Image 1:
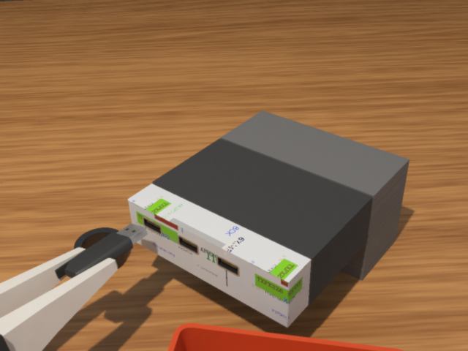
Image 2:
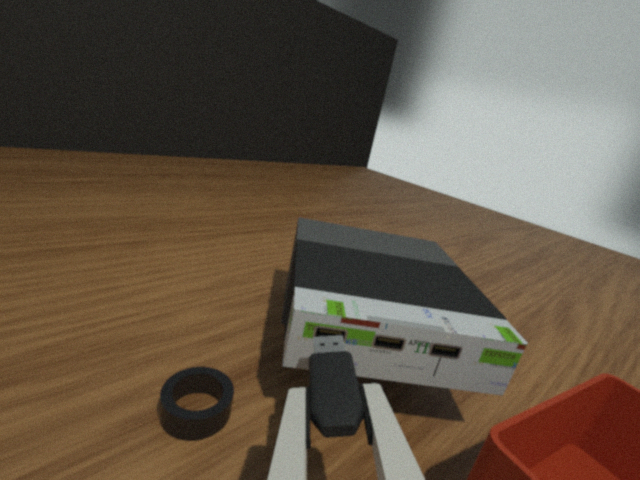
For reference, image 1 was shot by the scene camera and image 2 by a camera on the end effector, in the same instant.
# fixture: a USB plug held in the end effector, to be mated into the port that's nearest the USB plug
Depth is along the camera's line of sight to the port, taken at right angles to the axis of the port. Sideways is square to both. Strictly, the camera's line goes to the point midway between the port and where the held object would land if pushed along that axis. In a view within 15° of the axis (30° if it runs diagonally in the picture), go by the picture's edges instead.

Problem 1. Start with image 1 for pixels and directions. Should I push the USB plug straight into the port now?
No. Roll the USB plug 13° clockwise, as seen from its rear end. Move the USB plug 2.7 mm down in the image. Then guide it straight in.

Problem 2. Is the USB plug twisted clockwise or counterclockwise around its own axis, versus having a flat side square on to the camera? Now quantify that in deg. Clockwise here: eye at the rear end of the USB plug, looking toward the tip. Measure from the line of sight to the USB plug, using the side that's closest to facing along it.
31° clockwise

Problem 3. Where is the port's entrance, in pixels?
(152, 225)

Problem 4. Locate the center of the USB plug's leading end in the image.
(139, 228)

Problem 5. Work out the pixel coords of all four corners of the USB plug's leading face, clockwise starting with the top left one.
(130, 223), (145, 227), (148, 234), (133, 230)

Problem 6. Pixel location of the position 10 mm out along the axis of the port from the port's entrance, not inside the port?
(138, 235)

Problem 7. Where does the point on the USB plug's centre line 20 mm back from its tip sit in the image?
(111, 247)

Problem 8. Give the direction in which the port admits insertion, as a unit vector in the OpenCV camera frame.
[0.62, -0.45, 0.64]

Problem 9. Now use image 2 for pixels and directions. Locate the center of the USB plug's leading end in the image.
(328, 340)

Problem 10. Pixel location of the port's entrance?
(330, 334)

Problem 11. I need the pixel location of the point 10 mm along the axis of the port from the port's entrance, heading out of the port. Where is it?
(331, 349)

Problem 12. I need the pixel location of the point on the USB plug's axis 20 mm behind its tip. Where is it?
(332, 373)

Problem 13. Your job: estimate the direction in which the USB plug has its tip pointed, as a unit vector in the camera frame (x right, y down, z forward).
[-0.05, -0.32, 0.94]

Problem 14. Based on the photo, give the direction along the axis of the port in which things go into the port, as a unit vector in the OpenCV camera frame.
[-0.04, -0.35, 0.93]

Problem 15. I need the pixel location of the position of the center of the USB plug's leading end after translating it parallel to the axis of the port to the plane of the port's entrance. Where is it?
(327, 330)

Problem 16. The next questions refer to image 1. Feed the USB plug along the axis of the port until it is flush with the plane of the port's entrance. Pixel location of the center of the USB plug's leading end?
(149, 221)
